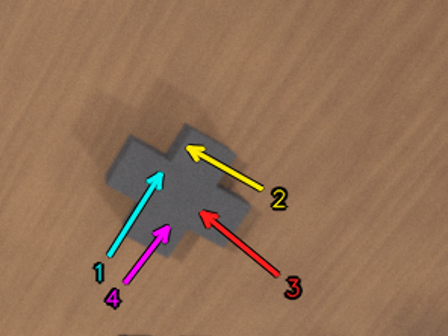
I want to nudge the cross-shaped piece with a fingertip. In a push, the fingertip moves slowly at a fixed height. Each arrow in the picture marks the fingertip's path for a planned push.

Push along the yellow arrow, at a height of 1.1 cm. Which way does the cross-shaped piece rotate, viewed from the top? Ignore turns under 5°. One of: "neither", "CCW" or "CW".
CCW
